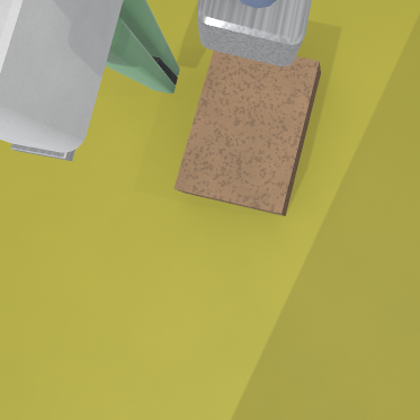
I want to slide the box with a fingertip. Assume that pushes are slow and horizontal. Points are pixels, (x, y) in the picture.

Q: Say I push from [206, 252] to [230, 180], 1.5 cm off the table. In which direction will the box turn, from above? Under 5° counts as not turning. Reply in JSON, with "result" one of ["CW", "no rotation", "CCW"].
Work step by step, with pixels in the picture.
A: In the picture, it goes mostly up.
The center of mass is at [251, 127].
The push's line passes through the center of mass.
Pushing up, through the center of mass, slides it with almost no turn.
Answer: {"result": "no rotation"}
